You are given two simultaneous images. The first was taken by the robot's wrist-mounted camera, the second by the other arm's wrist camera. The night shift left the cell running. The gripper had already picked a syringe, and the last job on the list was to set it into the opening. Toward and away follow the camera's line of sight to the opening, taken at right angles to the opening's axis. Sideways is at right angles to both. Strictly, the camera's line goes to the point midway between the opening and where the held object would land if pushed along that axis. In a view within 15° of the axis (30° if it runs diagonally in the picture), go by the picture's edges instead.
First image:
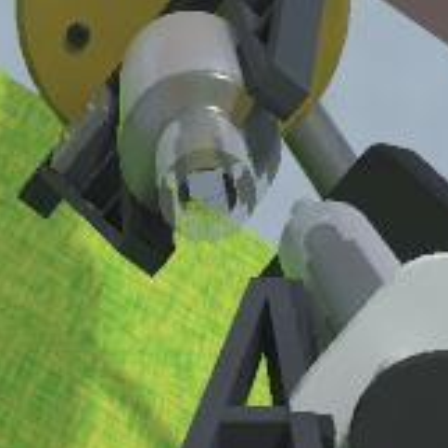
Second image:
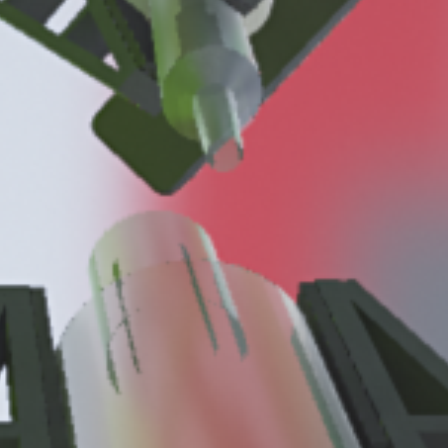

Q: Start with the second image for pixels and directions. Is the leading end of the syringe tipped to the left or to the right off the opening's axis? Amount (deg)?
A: Left, 4°
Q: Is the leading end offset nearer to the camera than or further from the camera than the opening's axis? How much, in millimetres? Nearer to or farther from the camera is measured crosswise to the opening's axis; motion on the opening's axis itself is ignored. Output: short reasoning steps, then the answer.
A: Leading end at (224, 154), opening at (151, 267)
Gap along the axis ≈ 5.8 mm
Pushed straight in, it lands at (235, 179)
Its miss has a component of 55.0 px nearer to the camera
Scale that way ≈ 8.72 px/mm
Offset = 55.0 / 8.72 = 6.3 mm
So: Nearer, 6.3 mm
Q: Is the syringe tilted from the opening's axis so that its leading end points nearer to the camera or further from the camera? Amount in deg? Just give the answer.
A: Nearer, 6°
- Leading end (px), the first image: (305, 211)
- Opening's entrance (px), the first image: (207, 196)
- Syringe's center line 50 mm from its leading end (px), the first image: (373, 326)
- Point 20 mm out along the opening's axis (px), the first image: (216, 251)
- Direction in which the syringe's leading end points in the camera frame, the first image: [-0.01, -0.31, 0.95]
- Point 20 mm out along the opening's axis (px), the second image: (128, 183)
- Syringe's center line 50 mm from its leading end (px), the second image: (195, 21)
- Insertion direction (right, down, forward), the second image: [-0.01, 0.54, -0.84]
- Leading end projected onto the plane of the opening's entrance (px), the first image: (300, 196)
